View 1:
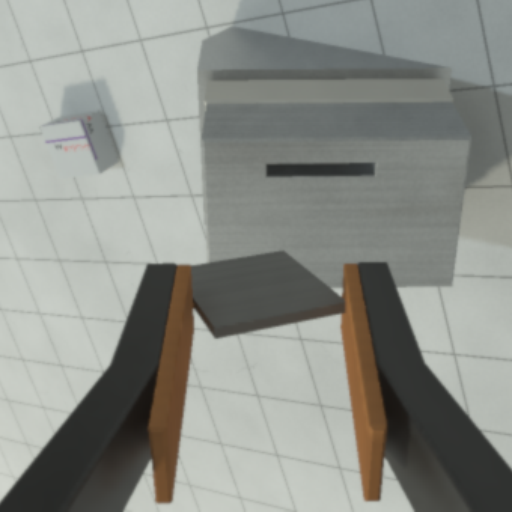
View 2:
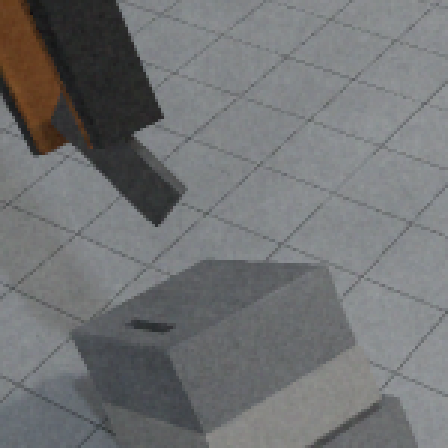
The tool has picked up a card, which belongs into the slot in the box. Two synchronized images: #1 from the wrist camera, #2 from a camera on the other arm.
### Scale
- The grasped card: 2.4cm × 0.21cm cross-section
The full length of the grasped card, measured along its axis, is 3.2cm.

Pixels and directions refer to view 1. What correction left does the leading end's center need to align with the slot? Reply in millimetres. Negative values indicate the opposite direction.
-21
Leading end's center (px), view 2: (171, 209)
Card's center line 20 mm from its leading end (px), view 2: (102, 141)
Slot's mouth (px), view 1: (321, 170)
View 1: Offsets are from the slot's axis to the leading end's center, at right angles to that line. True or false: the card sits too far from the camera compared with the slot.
True
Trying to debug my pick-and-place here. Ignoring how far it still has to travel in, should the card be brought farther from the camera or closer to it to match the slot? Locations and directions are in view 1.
Closer
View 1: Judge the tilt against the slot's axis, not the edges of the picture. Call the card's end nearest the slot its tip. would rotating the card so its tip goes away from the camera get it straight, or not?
no
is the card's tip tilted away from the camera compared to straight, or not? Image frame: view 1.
yes
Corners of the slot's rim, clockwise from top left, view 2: (121, 325), (133, 318), (177, 325), (164, 332)
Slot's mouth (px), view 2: (148, 325)
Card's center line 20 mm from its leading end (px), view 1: (260, 296)
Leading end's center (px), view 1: (229, 263)
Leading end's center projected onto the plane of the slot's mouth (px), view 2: (217, 313)
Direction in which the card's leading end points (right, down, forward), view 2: [0.71, 0.69, 0.16]
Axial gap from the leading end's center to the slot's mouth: 25 mm
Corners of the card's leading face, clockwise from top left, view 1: (172, 268), (283, 249), (283, 259), (172, 278)
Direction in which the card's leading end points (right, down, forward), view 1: [-0.34, -0.16, 0.93]
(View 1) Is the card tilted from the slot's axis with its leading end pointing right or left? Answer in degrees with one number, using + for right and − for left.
-19
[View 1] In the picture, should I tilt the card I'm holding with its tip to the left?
No
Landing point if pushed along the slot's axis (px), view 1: (232, 202)
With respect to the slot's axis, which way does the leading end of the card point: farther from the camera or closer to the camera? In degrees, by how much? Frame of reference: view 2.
13° closer
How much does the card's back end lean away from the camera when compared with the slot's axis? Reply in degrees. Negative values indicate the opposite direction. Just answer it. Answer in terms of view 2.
13
